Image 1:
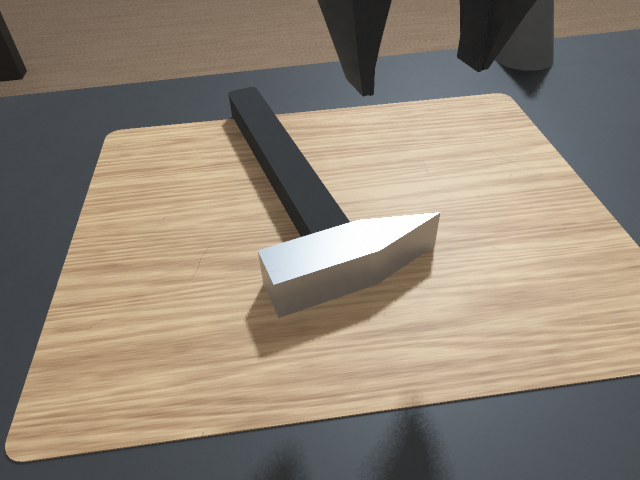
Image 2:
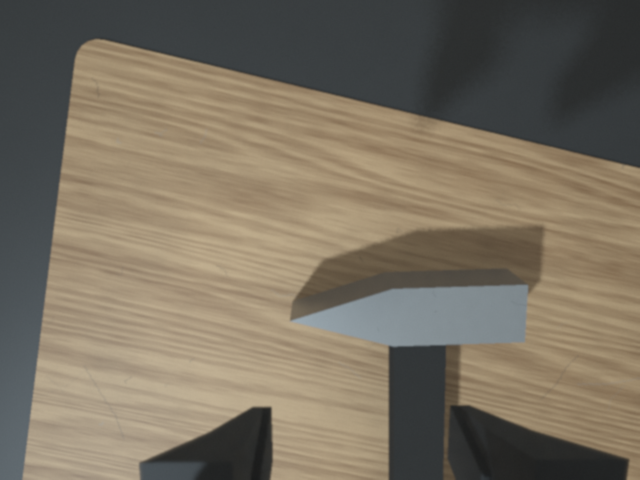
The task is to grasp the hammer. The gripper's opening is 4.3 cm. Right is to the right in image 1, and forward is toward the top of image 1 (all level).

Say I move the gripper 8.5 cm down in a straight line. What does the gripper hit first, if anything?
The hammer
